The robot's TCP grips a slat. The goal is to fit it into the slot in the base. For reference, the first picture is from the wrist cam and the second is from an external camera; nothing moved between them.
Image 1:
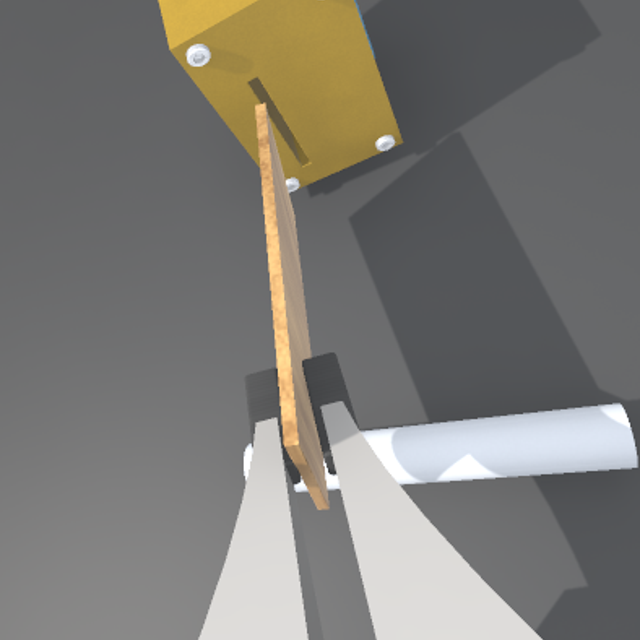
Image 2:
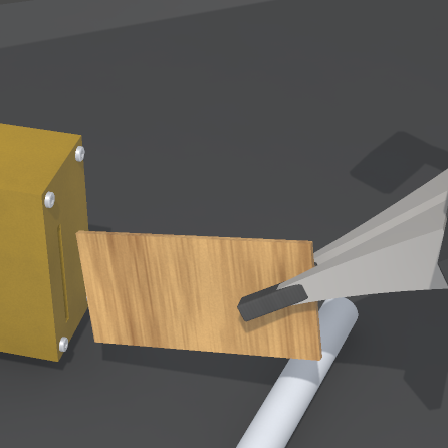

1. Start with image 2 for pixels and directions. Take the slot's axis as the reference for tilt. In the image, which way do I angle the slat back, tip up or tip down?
Tip up
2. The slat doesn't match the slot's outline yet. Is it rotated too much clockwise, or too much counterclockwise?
It's rotated too much clockwise.
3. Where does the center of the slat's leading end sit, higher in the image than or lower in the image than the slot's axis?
lower
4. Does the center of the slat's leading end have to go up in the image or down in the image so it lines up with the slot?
up
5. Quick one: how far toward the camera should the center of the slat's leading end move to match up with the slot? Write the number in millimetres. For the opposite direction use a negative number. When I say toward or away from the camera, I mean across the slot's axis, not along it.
-3.9
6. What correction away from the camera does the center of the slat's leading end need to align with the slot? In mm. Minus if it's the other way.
3.9
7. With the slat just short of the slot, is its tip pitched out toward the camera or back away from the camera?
Back away from the camera
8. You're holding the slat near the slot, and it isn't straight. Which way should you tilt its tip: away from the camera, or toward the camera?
toward
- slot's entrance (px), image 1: (282,127)
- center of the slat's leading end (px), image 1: (276,164)
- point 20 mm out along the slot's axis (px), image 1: (298,177)
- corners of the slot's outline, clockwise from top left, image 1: (247,82), (257,77), (310,163), (302,167)
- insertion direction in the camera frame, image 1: [-0.18, -0.89, 0.42]
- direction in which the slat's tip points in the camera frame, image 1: [0.00, -0.84, 0.55]
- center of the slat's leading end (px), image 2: (86,287)
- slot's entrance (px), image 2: (63,274)
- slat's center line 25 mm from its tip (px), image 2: (141,290)
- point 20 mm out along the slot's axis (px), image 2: (109,282)
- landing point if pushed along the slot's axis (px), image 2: (59,282)
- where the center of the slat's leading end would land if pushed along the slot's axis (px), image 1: (267,134)
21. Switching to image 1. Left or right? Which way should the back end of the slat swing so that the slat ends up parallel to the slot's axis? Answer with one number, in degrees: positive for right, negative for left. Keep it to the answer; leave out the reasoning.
7
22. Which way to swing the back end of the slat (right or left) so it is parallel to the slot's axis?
right
